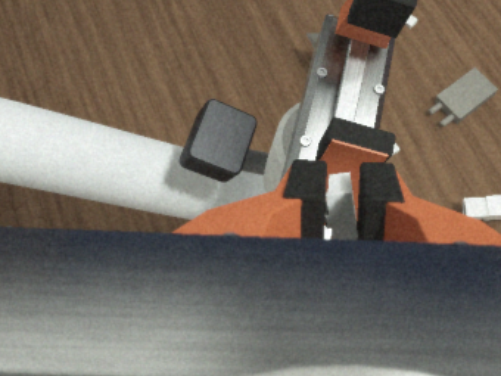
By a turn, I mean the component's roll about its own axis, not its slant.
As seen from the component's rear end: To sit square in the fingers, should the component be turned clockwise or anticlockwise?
Clockwise
